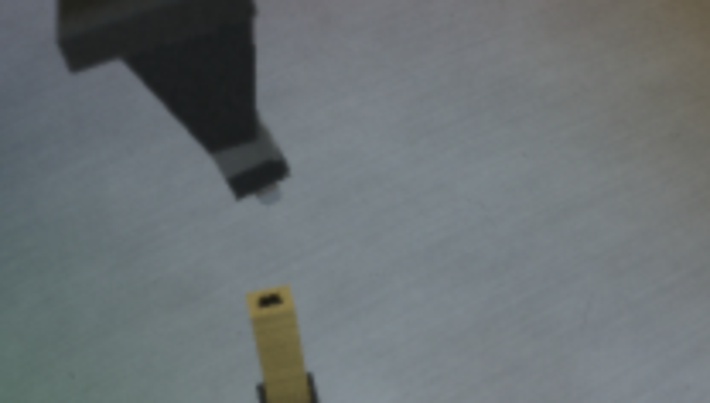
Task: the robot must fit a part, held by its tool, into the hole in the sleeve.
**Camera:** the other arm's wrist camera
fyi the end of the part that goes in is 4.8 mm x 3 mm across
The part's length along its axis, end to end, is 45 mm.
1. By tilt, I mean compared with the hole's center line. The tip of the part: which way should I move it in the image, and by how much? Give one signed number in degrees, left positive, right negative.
18°

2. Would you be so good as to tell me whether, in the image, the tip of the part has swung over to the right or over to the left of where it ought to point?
It has swung 18° over to the right.

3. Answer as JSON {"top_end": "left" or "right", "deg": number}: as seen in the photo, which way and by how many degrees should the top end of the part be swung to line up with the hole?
{"top_end": "right", "deg": 18}

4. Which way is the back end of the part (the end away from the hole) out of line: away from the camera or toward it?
Away from the camera

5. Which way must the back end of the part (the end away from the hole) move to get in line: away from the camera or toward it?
Toward it

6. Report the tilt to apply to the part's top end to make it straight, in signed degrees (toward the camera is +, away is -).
+9°

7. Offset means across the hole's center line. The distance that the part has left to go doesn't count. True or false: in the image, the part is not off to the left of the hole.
True
